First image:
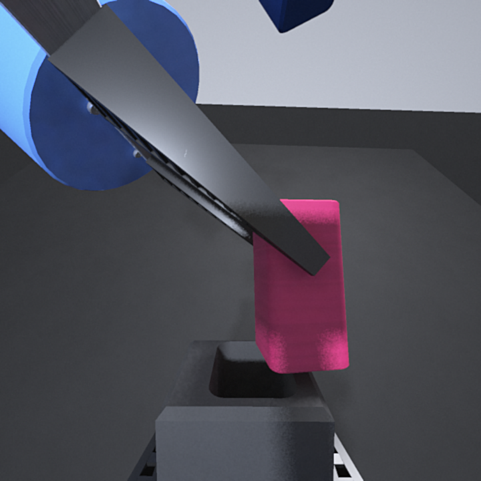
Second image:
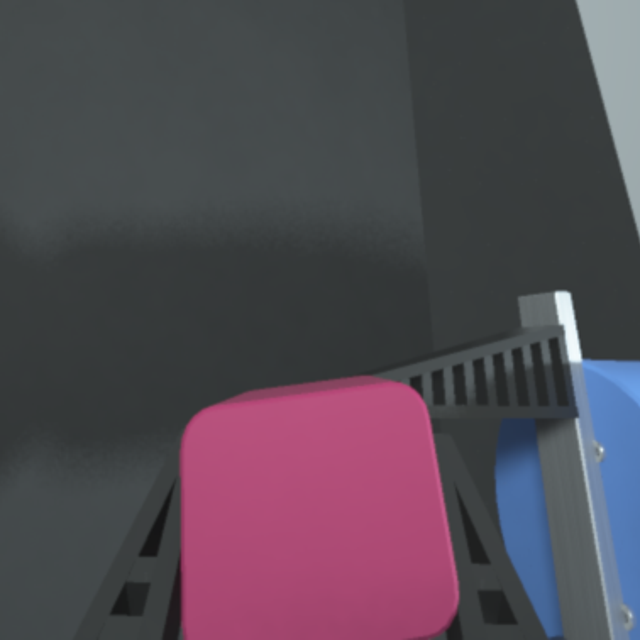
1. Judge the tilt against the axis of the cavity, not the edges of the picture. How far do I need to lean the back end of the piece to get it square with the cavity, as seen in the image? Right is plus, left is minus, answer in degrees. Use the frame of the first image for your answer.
2°

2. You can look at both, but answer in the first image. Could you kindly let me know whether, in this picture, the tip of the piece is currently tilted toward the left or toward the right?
The tip is tilted toward the right.

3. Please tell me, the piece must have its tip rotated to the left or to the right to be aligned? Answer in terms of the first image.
To the left.

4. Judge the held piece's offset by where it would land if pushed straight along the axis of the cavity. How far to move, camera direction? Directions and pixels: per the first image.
3 mm toward the camera.

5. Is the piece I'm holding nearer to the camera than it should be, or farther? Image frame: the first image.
It's farther than it should be.

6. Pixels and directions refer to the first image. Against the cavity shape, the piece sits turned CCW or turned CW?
CCW

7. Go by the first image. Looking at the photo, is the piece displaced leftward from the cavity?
No

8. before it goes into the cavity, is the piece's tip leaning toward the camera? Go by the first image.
yes

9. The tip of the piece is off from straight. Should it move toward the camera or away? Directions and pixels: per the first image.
away

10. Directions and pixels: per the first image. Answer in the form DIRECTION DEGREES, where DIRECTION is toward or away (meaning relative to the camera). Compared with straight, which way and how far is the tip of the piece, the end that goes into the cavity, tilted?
toward 9

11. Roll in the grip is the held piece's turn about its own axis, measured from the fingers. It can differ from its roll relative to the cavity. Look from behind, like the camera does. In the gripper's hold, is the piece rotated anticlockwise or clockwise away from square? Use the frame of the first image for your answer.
It's rotated anticlockwise by 8 degrees.
